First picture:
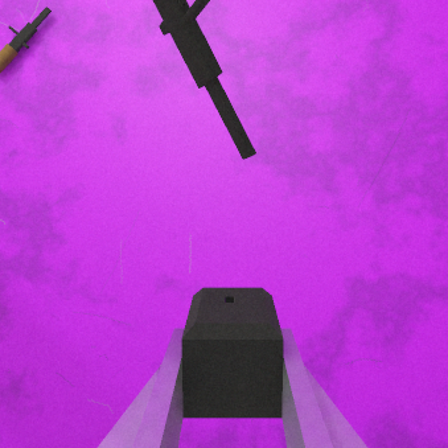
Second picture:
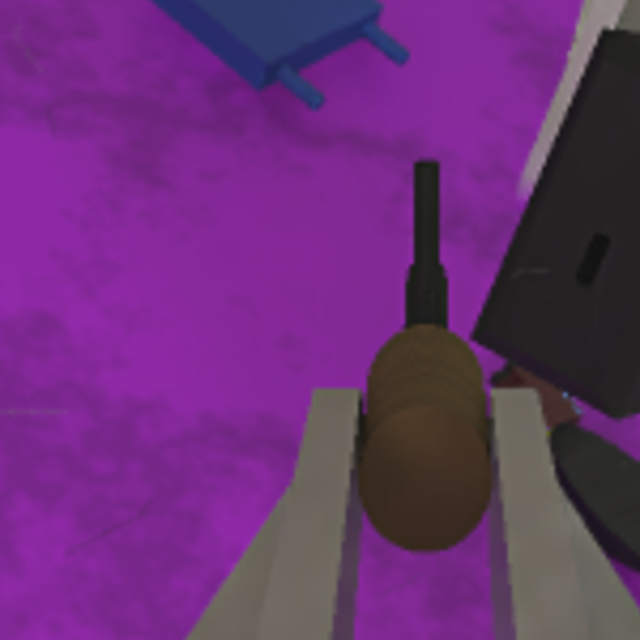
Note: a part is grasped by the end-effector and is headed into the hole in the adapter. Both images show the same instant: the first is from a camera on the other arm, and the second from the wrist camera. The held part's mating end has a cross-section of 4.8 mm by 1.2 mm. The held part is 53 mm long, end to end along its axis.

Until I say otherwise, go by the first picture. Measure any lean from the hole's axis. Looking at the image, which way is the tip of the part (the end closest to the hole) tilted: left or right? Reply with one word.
right
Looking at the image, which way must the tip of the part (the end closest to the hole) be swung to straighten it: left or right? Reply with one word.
left
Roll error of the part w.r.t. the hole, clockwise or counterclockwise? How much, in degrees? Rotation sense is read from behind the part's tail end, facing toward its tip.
22 degrees counterclockwise
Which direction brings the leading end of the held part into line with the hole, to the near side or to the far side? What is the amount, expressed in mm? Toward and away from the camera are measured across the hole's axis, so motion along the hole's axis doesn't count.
0.5 mm to the near side
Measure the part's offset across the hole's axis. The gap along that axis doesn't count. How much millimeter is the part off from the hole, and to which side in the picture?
3.8 mm to the right
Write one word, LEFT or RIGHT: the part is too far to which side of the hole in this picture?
RIGHT
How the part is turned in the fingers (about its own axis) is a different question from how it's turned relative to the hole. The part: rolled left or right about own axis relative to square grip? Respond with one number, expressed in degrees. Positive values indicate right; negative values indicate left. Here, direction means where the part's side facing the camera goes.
0
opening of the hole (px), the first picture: (229, 299)
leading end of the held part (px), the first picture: (249, 156)
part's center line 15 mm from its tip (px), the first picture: (211, 82)
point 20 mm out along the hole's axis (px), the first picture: (229, 197)
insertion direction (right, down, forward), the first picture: [0.00, 0.97, 0.26]
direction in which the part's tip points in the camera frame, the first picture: [0.47, 0.84, 0.25]
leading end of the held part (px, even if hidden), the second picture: (426, 265)
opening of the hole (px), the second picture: (592, 260)
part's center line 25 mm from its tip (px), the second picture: (426, 348)
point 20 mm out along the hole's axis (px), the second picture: (504, 274)
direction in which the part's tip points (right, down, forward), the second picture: [0.01, -0.30, 0.96]
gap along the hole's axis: 27.6 mm
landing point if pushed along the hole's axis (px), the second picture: (556, 247)
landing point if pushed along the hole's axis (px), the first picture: (248, 298)
